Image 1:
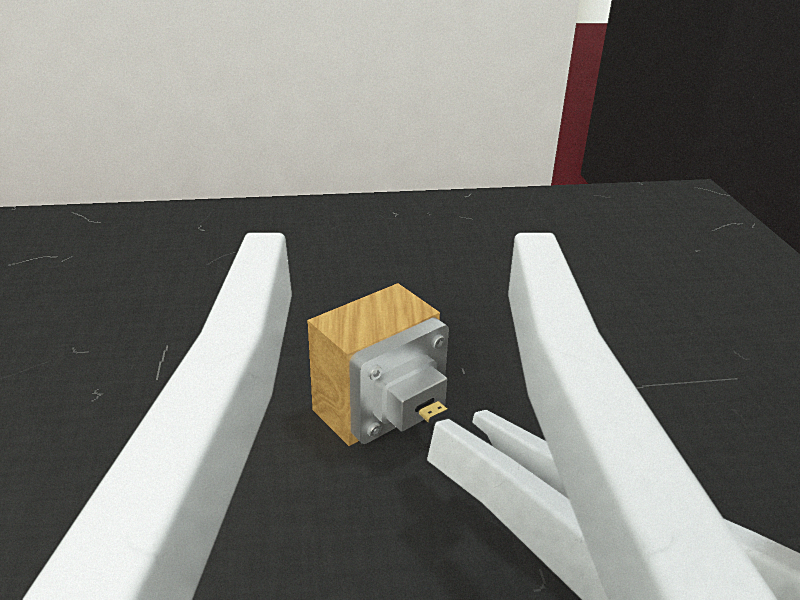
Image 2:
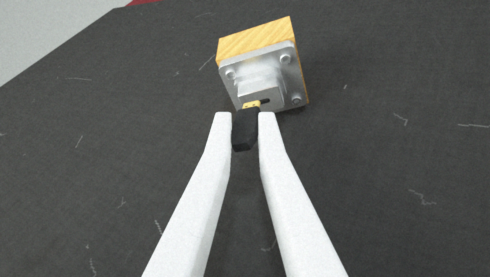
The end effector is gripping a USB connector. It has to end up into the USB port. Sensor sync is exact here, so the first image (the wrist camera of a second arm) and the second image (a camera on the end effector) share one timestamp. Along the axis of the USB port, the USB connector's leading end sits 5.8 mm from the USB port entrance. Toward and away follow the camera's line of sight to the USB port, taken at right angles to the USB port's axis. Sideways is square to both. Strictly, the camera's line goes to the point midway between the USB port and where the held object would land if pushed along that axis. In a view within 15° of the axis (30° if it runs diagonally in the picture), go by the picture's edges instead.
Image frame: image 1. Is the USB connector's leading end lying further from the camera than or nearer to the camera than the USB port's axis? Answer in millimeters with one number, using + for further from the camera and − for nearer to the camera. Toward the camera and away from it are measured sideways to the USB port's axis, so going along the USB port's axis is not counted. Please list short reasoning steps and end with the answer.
Image 1: tip at (429, 407), USB port at (424, 405)
Image 2: tip at (252, 103), USB port at (261, 102)
Let g be the gap along the axis, d the offset away from image 1's camera, and s the offset downward in image 1
s ≈ -0.2 mm
In image 1 it looks 1.7 mm out along the axis: 0.84 g + 0.55 d = 1.7
In image 2 it looks -4.4 mm across the axis (right is positive): 0.78 d - 0.63 s = -4.4
Solving: g = 5.8 mm, d = -5.8 mm
Final answer: -5.8
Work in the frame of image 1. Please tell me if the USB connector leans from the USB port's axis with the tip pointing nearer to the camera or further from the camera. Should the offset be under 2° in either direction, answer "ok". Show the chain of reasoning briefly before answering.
Tip at (429, 407)
10 mm back along its center line: (447, 423)
If it were straight, that would be at (449, 425)
The difference has a component of 2.6 px nearer to the camera
At about 1.65 px/mm, that's 2.6 / 1.65 = 1.6 mm
Its rear end leans asin(1.6 / 10) = 9° that way, so its tip points further from the camera
Final answer: Further
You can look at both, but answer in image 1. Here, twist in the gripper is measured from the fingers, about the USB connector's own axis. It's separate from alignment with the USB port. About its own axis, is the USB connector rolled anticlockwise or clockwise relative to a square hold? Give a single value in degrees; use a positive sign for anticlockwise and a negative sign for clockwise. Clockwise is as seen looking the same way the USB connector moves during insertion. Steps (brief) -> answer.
Across its tip, its midline runs from (418, 412) to (439, 403)
Square in the fingers, that would run from (419, 408) to (439, 406)
So it's rolled about 21° anticlockwise
Final answer: 21
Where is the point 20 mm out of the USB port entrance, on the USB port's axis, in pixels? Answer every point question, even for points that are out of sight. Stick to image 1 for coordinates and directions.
(465, 439)
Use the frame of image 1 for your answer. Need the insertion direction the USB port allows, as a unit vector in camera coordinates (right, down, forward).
[-0.62, -0.45, 0.64]
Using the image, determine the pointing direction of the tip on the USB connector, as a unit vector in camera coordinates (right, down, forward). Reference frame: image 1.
[-0.53, -0.39, 0.75]
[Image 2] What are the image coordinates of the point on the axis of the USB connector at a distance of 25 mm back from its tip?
(243, 139)
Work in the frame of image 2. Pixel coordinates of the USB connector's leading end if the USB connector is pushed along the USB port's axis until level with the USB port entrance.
(251, 96)
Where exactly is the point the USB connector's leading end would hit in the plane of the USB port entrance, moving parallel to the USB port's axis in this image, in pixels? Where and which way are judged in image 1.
(417, 398)
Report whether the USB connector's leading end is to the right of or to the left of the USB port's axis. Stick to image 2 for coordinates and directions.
Left
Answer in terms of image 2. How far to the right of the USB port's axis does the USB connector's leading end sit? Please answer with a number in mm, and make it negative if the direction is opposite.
-4.5
